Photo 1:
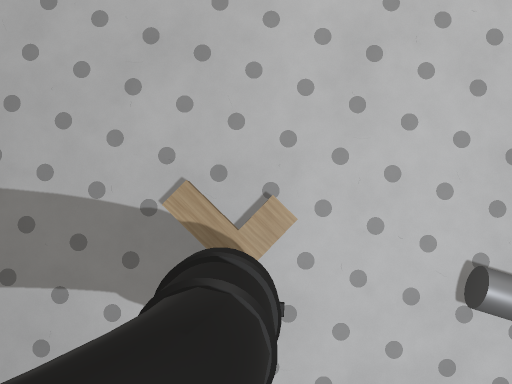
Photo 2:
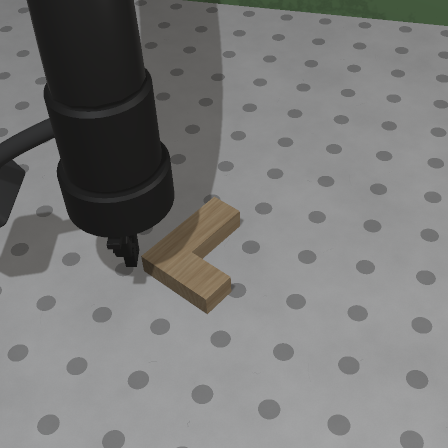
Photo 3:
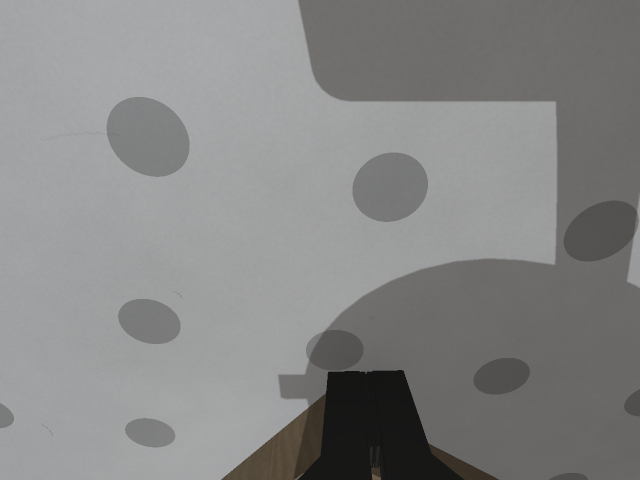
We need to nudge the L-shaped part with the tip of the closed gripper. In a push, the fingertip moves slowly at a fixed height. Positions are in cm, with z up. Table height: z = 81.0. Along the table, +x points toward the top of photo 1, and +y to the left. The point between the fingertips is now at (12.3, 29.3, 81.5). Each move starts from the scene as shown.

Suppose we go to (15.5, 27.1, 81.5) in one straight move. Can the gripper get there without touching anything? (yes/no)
no

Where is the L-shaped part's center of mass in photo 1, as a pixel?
(230, 227)

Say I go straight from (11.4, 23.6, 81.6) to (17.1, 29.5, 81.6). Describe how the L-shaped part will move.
It slides, and turns clockwise by about 25° (seen from above).

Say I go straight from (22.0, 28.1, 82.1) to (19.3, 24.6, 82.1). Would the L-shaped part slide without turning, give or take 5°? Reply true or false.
false

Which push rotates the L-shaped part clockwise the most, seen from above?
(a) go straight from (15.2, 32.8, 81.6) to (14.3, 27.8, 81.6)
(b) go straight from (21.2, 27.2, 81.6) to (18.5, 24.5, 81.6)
(b)

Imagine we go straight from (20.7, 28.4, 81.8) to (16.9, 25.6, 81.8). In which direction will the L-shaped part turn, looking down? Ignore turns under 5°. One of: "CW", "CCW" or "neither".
CW

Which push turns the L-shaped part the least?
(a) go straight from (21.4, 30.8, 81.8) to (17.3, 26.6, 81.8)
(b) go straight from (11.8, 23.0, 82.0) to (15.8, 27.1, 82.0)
(b)

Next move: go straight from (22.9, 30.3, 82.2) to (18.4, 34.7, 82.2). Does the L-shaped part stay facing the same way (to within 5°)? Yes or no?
No

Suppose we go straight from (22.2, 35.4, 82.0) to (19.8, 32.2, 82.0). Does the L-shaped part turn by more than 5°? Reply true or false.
false
